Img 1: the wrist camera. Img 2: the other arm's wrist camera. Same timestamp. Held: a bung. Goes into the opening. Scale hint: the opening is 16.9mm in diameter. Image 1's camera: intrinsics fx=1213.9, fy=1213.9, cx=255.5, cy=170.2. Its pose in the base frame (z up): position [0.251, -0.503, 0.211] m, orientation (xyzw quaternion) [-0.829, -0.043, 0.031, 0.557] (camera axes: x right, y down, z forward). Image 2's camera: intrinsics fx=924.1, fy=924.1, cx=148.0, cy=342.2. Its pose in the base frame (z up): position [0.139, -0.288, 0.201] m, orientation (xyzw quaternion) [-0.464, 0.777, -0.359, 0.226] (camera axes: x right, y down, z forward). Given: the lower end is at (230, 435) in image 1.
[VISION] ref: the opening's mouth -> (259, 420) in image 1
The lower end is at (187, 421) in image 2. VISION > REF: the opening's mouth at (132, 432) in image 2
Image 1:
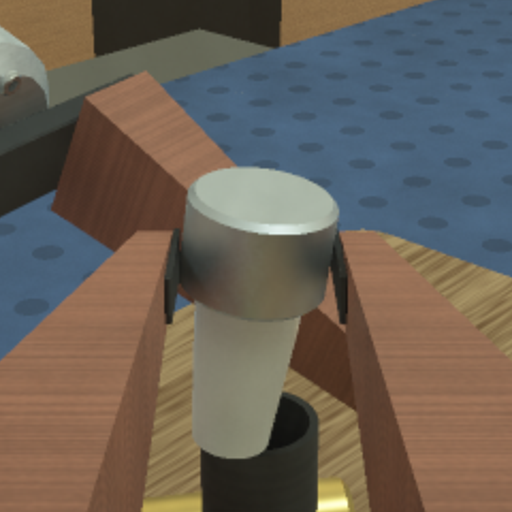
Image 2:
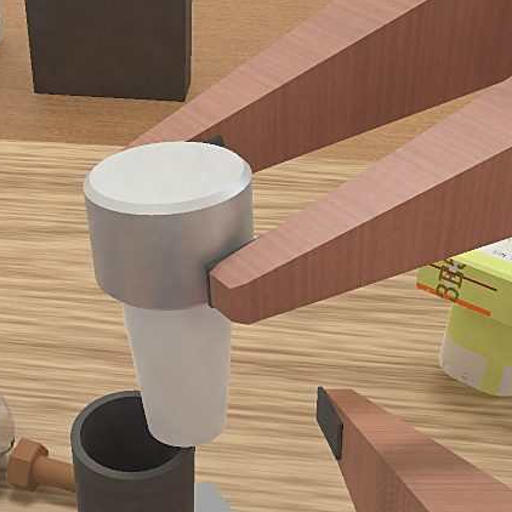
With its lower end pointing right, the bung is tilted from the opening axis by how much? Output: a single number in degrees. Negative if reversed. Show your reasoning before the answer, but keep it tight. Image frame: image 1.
Lower end at (230, 435)
30 mm back along its center line: (253, 269)
If it were straight, that would be at (227, 267)
The difference has a component of 26.1 px right
At about 6.62 px/mm, that's 26.1 / 6.62 = 3.9 mm
Its back end leans asin(3.9 / 30) = 7° that way, so its lower end points left
=> -7

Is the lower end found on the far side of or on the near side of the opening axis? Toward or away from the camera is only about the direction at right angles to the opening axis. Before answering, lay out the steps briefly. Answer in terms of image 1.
Image 1: lower end at (230, 435), opening at (259, 420)
Image 2: lower end at (187, 421), opening at (132, 432)
Let g be the gap along the axis, d the offset away from image 1's camera, and s the offset to the right in image 1
s ≈ -4.8 mm
In image 1 it looks -2.3 mm out along the axis: 0.83 g + 0.56 d + 0.01 s = -2.3
In image 2 it looks 1.4 mm out along the axis: 0.7 g - 0.38 d + 0.6 s = 1.4
Solving: g = 2.2 mm, d = -7.3 mm
=> Near side
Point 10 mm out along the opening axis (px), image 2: (130, 386)
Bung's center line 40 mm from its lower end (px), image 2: (167, 187)
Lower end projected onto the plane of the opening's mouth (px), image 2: (187, 431)
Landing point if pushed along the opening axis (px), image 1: (230, 446)
